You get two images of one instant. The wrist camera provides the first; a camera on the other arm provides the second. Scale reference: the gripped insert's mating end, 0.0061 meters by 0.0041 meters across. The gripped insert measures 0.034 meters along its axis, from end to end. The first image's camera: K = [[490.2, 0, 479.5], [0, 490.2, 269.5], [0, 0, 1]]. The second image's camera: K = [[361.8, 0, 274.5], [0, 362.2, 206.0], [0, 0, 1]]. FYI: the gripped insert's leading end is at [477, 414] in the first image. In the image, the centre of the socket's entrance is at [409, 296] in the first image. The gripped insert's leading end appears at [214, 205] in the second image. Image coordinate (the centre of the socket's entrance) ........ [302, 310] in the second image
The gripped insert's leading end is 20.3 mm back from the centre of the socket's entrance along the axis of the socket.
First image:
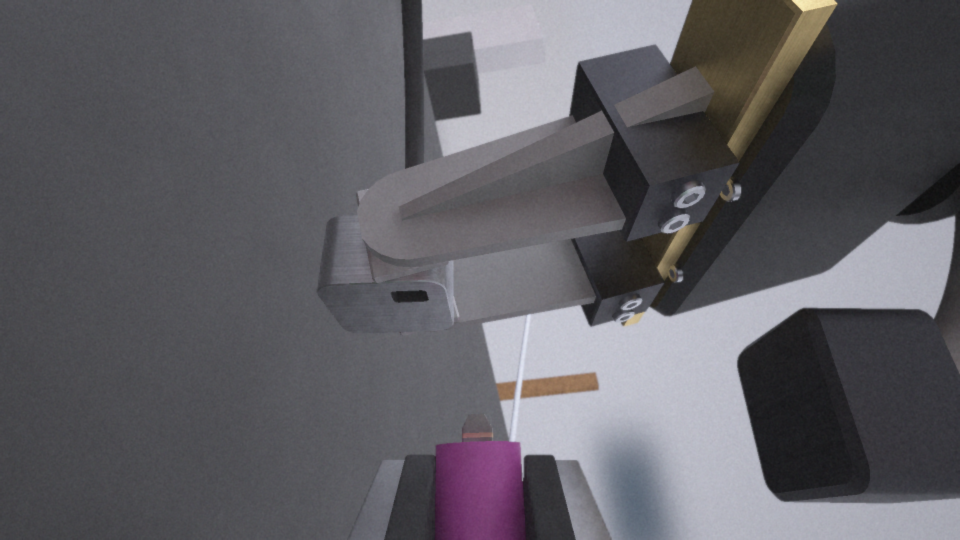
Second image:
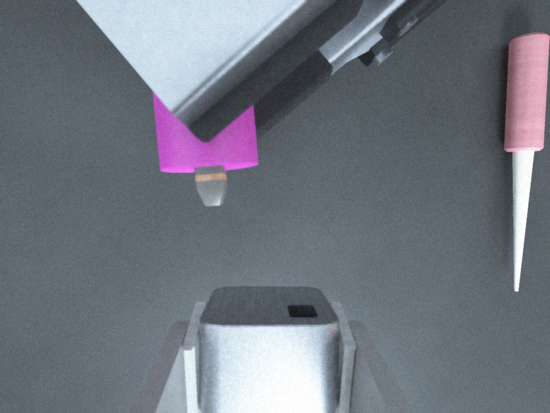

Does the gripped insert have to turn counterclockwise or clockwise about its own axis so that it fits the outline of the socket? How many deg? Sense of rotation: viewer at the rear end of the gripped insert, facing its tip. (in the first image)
clockwise, 1°
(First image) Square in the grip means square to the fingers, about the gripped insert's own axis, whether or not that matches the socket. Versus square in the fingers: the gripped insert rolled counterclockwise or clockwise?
counterclockwise
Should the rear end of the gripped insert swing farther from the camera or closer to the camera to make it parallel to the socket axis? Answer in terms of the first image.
closer
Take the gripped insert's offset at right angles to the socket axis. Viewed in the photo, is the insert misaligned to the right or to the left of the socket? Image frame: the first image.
Right
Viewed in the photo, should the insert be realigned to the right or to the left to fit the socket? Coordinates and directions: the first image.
Left
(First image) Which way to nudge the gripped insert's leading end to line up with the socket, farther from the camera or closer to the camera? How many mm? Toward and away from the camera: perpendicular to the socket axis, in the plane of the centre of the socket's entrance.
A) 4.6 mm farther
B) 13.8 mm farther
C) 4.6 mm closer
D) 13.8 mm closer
D
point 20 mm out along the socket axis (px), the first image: [405, 396]
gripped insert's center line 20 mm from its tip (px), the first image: [479, 523]
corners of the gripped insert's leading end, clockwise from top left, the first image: [468, 414], [484, 413], [485, 415], [469, 415]
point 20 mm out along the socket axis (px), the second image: [303, 205]
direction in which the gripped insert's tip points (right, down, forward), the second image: [0.08, 1.00, 0.04]
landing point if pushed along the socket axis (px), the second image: [213, 337]
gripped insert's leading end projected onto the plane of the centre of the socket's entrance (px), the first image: [474, 323]
